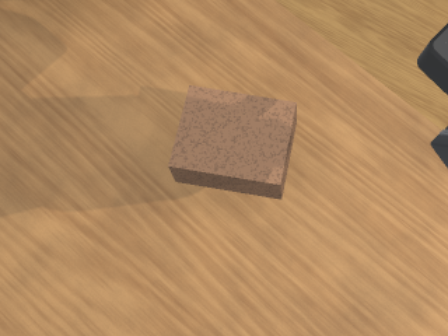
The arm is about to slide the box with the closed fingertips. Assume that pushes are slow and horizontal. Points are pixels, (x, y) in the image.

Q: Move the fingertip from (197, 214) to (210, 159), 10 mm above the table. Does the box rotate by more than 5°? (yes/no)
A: yes

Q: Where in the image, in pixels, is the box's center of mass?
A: (235, 142)
